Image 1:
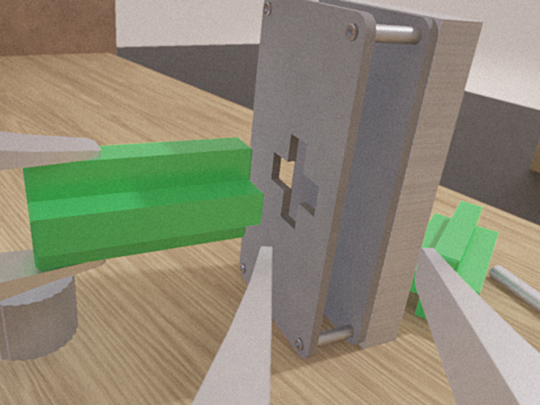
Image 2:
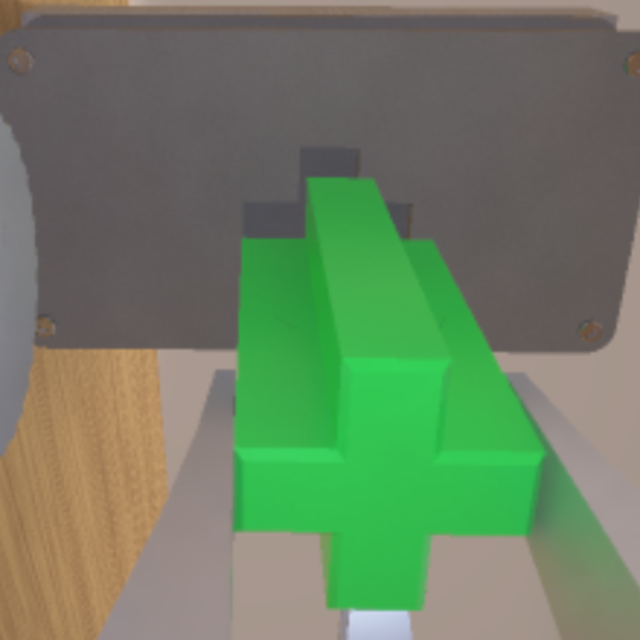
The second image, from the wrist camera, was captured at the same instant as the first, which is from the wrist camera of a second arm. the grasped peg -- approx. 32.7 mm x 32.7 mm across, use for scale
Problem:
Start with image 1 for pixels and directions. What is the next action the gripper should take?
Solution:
It's lined up and straight, so slide it straight in.
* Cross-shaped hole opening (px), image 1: (292, 182)
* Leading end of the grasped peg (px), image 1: (243, 187)
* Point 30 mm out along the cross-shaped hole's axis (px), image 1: (214, 190)
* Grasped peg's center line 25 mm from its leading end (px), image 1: (171, 195)
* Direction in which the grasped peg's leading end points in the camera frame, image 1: [0.89, -0.12, 0.44]
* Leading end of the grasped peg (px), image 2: (335, 266)
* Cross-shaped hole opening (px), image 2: (326, 229)
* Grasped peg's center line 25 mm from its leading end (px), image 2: (348, 328)
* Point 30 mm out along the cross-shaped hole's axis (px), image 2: (341, 290)
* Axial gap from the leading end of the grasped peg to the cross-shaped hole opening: 19 mm
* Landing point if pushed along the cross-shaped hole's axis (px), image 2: (325, 230)
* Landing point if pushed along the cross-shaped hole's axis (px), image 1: (292, 182)
